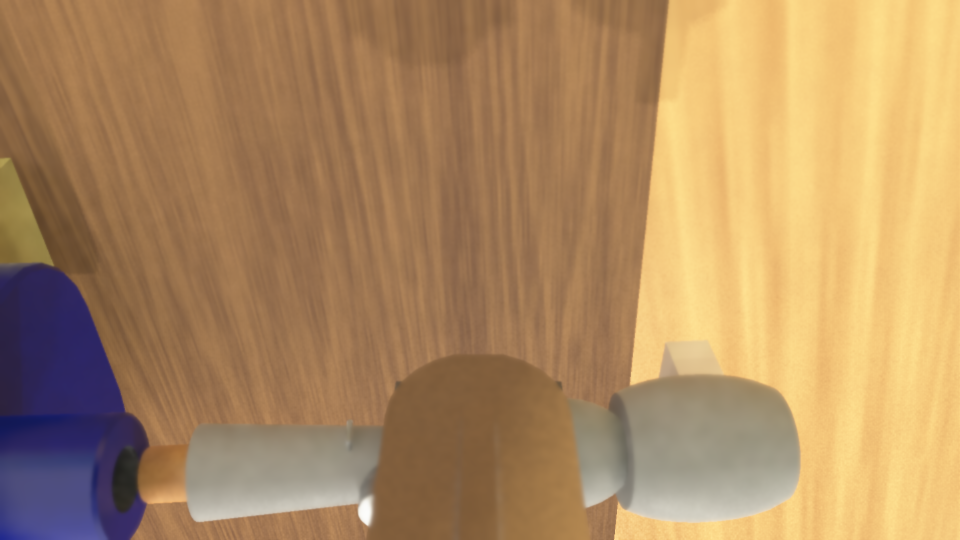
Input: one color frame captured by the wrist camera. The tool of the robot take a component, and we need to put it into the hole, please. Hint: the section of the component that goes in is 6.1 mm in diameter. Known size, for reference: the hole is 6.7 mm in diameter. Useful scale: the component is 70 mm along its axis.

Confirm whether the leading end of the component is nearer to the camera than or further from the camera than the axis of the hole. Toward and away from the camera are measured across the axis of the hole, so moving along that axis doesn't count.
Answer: Further
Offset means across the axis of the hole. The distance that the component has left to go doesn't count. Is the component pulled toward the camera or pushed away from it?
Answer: pushed
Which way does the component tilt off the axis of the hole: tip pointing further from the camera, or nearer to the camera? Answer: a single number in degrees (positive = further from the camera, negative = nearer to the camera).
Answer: -1
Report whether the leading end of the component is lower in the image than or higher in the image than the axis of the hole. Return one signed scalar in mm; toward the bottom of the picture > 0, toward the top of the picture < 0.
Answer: -0.4
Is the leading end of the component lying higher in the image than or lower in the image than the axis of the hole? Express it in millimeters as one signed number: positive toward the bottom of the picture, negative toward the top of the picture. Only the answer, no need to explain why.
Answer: -0.4
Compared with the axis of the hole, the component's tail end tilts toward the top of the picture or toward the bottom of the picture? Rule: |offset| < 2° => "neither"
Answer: neither
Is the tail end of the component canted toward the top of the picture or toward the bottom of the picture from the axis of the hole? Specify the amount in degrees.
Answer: Up, 1°
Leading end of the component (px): (148, 474)
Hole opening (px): (126, 479)
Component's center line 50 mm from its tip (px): (598, 451)
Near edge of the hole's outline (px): (111, 479)
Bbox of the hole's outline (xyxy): [111, 445, 139, 513]
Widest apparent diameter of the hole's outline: 68 px
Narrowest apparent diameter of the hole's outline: 28 px
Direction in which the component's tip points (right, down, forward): [-1.00, 0.04, -0.06]
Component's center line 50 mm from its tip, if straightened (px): (600, 459)
